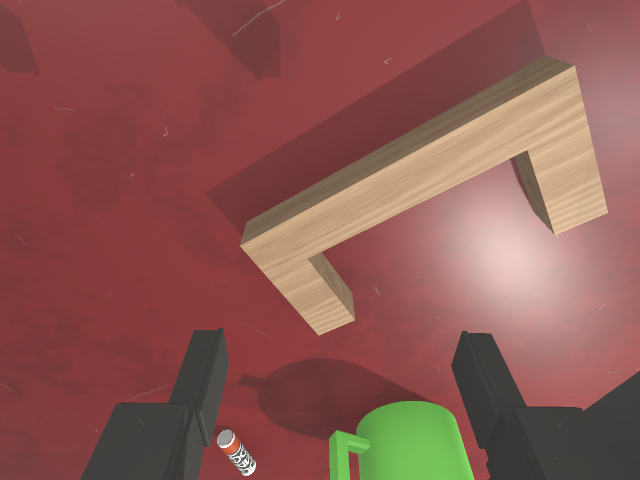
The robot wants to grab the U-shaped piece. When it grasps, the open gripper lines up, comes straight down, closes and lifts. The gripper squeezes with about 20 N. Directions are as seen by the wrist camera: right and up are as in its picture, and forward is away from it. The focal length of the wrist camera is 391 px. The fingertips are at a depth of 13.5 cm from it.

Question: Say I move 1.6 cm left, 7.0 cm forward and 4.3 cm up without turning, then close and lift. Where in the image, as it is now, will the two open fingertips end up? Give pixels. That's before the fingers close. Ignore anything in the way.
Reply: [228, 226] and [379, 228]

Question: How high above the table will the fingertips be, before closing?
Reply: 0.7 cm

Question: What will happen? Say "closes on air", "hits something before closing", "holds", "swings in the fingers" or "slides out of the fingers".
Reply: holds

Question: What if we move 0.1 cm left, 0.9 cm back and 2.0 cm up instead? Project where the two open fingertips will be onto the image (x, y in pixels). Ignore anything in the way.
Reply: [217, 291] and [463, 295]

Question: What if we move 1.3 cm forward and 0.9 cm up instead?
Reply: [235, 311] and [443, 313]
